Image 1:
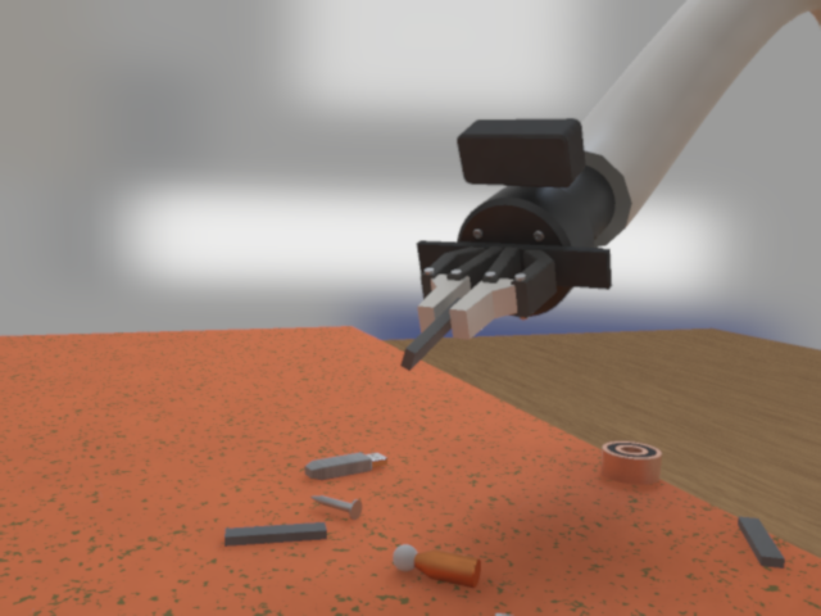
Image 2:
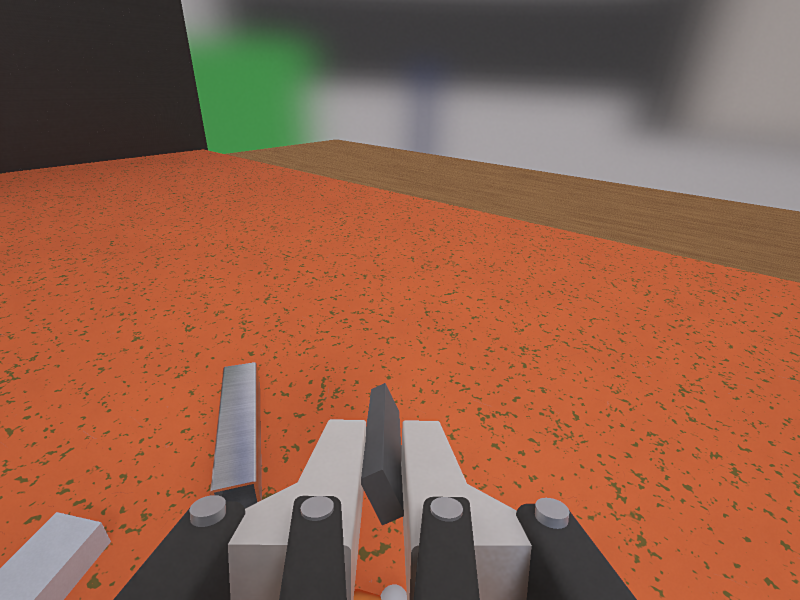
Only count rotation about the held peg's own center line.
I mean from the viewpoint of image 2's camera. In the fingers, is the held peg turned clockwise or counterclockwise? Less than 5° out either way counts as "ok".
counterclockwise
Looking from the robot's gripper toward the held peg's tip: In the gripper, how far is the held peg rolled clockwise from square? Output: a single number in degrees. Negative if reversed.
-26
